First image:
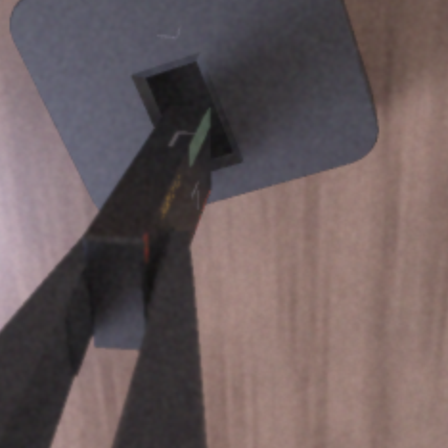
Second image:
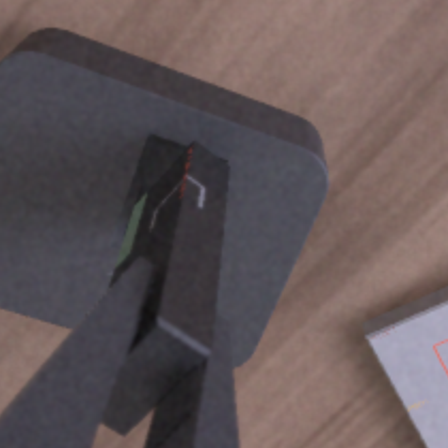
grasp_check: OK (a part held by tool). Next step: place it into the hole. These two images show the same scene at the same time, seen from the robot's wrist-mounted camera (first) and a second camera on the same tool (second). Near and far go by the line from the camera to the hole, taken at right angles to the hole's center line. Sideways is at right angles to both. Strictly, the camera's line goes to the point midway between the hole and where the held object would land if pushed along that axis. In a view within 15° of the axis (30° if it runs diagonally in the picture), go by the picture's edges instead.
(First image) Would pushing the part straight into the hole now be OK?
No. Twist the part 19 deg counterclockwise, as seen from its back end. Shift the part 2.8 mm left and 4.9 mm towards the camera. Then guide it straight in.
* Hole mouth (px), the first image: (188, 119)
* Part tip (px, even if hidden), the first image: (191, 146)
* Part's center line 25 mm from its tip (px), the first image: (165, 199)
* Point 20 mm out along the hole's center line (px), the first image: (170, 160)
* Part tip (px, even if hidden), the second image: (181, 185)
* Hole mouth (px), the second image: (167, 204)
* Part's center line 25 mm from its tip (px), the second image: (167, 255)
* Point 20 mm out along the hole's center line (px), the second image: (154, 255)
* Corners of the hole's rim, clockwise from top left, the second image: (155, 145), (214, 166), (178, 259), (121, 241)
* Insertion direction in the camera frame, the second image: [-0.05, -0.41, 0.91]
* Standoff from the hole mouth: 1.5 mm
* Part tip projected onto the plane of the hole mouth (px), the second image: (182, 182)
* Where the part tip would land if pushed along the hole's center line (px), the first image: (192, 143)
